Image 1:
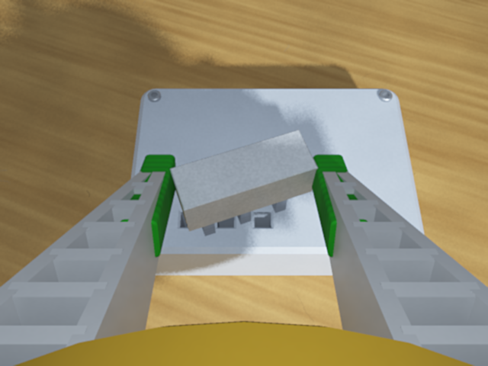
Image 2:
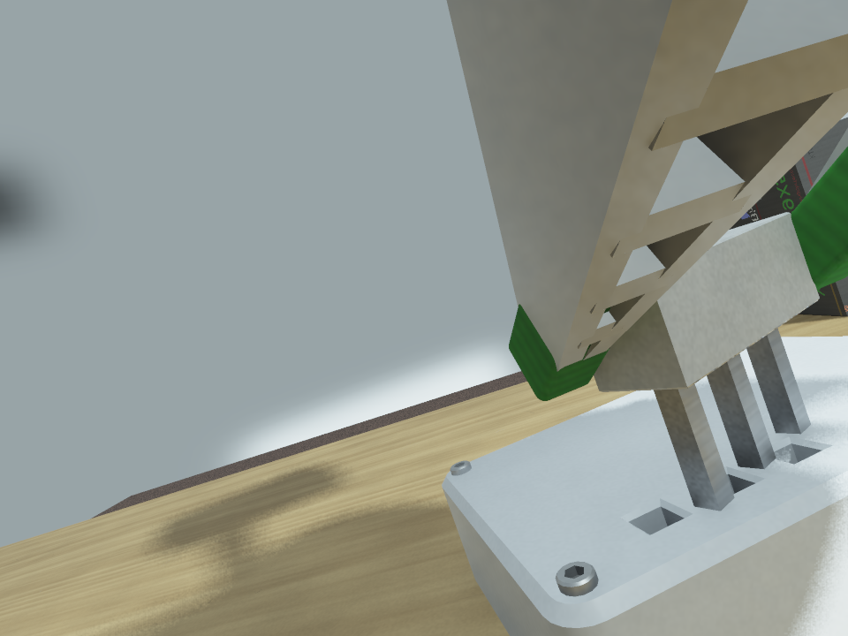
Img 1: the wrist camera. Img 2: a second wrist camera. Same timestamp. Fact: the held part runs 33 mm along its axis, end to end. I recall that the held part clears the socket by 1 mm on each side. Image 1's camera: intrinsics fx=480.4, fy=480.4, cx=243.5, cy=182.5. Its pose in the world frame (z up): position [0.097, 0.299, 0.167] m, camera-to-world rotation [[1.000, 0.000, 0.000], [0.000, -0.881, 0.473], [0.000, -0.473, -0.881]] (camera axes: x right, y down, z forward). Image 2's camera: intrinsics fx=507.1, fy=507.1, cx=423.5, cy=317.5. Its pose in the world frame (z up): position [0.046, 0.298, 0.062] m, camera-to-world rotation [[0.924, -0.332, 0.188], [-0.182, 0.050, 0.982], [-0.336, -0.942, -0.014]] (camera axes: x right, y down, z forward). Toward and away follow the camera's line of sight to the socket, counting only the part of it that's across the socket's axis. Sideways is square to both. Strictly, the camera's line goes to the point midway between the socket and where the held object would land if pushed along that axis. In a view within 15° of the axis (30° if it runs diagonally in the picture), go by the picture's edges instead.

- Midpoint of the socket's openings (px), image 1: (225, 218)
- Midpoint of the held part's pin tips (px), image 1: (243, 218)
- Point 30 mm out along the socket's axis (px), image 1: (222, 173)
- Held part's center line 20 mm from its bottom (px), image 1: (243, 189)
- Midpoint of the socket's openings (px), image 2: (725, 481)
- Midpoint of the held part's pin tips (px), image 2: (757, 462)
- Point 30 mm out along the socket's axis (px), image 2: (656, 283)
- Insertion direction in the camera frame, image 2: [0.34, 0.94, 0.01]
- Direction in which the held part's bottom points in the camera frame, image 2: [0.34, 0.94, 0.01]
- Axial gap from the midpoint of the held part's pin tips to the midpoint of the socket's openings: 0.5 mm
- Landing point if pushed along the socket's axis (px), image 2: (758, 465)
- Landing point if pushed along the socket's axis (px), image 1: (243, 218)
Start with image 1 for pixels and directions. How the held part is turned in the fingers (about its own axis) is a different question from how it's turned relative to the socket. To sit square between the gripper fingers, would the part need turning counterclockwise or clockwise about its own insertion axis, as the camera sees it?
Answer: Clockwise
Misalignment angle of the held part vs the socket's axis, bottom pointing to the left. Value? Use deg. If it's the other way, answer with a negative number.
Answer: 0
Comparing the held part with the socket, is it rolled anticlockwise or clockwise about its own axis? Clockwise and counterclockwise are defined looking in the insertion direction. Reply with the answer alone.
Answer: Anticlockwise
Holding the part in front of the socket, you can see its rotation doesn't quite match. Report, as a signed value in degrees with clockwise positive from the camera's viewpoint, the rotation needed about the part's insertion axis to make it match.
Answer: +20 degrees
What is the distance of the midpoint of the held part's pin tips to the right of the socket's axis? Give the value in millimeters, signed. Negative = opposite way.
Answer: +5.9
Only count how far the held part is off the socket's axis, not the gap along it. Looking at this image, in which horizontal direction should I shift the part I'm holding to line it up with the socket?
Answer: To the left.
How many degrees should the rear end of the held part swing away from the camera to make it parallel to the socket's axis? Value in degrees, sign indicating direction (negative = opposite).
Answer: 0
